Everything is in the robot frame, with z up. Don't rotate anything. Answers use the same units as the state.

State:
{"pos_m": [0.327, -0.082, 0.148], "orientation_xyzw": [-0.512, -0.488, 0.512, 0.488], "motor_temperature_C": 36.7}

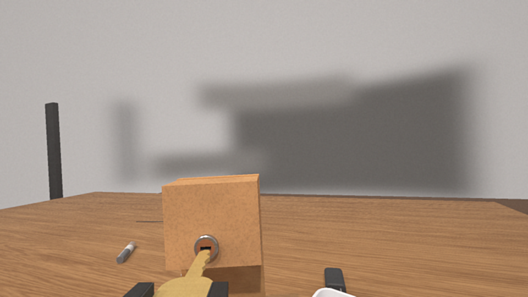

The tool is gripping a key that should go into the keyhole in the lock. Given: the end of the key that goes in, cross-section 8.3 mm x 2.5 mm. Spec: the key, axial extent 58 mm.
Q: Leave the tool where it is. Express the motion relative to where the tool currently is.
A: [0.000, 0.000, 0.000]
